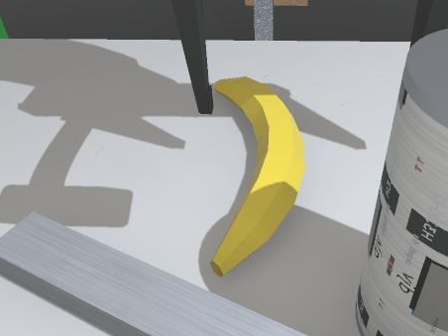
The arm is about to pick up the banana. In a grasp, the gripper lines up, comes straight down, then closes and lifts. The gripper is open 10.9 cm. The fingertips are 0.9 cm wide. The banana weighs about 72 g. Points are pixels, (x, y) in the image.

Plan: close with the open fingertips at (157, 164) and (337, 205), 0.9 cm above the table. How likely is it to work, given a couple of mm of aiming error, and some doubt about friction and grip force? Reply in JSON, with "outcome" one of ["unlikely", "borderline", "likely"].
{"outcome": "likely"}
